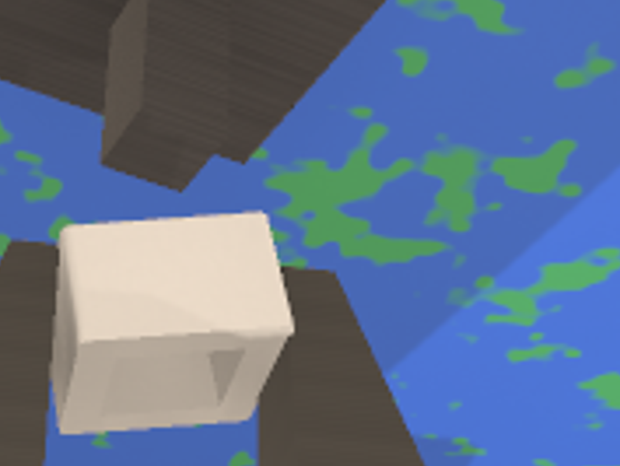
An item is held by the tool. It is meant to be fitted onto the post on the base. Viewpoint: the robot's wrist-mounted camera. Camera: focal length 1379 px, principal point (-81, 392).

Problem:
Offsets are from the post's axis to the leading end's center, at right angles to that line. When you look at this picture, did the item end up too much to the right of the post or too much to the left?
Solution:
left

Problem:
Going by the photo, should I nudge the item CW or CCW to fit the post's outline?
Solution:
Nudge it 18° CW.

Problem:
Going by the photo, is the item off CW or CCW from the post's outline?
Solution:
It's off 18° CCW.

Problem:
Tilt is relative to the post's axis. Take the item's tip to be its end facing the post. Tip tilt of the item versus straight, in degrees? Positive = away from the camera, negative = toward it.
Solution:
-6°

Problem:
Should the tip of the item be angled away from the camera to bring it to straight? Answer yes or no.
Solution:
yes

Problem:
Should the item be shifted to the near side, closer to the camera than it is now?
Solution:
Yes

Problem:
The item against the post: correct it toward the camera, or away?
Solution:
toward the camera

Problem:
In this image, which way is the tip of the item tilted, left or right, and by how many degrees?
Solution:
Left, 12 degrees
